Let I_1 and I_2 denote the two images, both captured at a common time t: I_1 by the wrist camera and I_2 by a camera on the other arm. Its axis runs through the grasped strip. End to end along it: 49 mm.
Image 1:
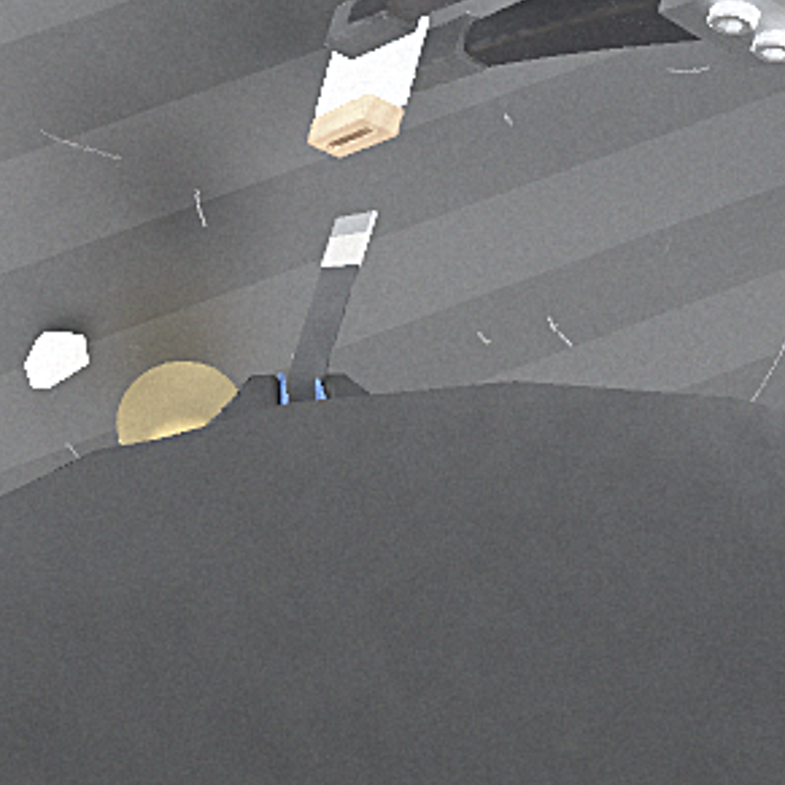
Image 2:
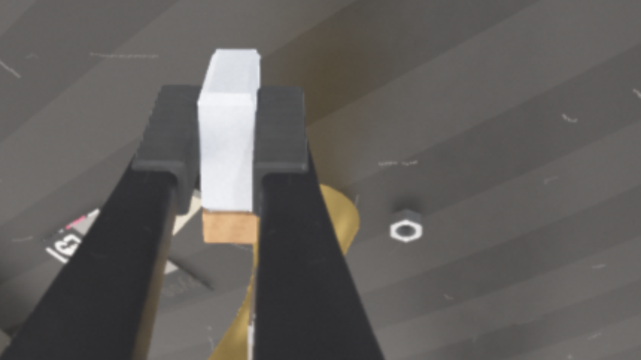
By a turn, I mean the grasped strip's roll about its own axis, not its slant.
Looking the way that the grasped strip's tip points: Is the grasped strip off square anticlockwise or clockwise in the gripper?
clockwise
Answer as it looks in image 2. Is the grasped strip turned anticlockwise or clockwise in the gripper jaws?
anticlockwise
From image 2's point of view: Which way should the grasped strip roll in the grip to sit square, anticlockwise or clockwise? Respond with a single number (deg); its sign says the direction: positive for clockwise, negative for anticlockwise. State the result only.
+21
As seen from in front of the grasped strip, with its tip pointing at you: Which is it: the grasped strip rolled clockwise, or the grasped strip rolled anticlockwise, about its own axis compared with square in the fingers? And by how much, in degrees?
anticlockwise, 21°
